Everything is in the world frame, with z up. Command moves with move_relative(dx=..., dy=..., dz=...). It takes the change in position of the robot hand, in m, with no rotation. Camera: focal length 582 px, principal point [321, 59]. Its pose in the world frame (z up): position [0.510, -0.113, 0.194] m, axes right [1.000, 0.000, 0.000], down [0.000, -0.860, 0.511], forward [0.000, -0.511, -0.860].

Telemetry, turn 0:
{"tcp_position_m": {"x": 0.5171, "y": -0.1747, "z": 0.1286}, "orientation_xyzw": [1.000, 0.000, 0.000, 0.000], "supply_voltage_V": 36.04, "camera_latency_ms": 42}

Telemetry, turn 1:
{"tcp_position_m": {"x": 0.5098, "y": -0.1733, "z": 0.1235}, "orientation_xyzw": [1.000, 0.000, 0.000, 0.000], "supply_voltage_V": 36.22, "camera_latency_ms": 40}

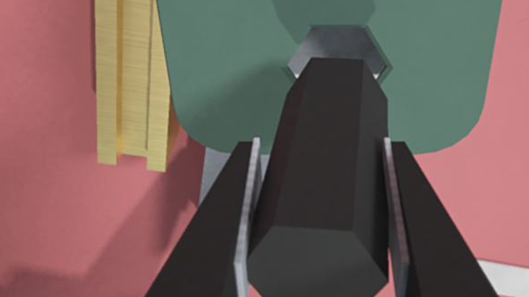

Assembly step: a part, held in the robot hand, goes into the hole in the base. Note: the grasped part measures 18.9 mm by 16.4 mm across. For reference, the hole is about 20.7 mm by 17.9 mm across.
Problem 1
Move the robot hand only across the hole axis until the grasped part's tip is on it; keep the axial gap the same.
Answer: move_relative(dx=0.0003, dy=-0.0010, dz=0.0000)
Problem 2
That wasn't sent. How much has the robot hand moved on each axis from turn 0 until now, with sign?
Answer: {"x": -0.0073, "y": 0.0014, "z": -0.0051}
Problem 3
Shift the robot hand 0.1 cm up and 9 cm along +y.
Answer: move_relative(dx=0.0000, dy=0.0900, dz=0.0010)
